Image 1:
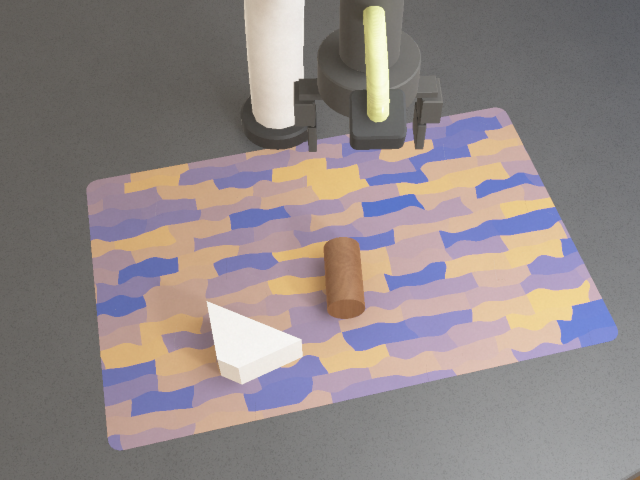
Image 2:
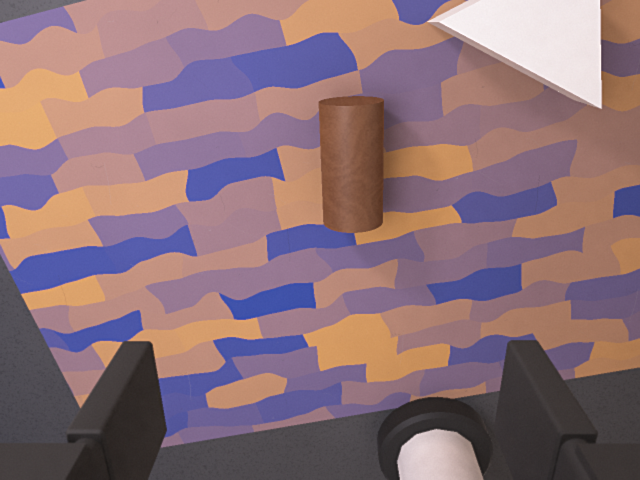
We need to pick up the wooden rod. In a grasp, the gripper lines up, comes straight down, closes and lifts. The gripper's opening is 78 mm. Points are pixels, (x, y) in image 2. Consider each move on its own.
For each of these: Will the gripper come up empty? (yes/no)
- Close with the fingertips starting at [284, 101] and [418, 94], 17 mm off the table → no
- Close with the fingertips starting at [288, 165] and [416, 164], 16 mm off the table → no
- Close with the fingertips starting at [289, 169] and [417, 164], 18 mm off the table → no
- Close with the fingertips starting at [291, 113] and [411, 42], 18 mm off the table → yes
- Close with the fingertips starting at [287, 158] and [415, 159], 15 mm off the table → no
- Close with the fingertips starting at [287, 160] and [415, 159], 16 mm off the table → no
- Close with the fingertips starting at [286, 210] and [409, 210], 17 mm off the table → no
